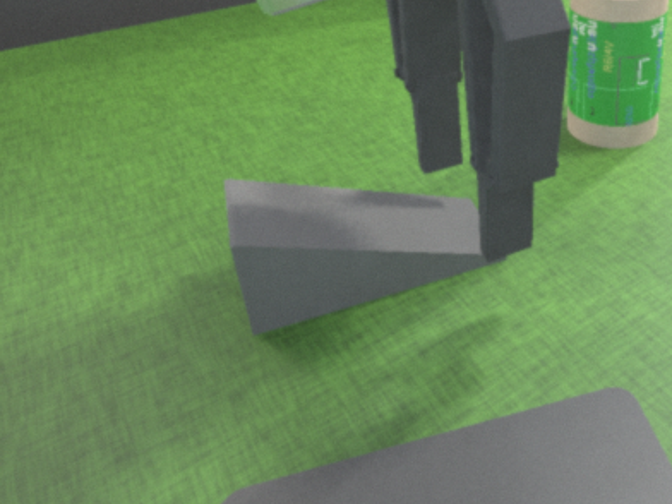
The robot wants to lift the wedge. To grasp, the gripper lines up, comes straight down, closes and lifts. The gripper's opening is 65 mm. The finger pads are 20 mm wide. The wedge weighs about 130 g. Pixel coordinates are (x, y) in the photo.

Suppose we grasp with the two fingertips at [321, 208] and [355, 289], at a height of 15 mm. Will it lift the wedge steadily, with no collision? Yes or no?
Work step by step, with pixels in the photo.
Way in: clear.
The fingers overlap it by 21 mm from their tips.
Width at the pads: 51 mm
Once gripped, the pads press on it head-on.
Weight: about 130 g
Center of mass: [335, 243], 0 mm horizontally from the middle of where it's gripped
The pads can hold that.
Answer: Yes
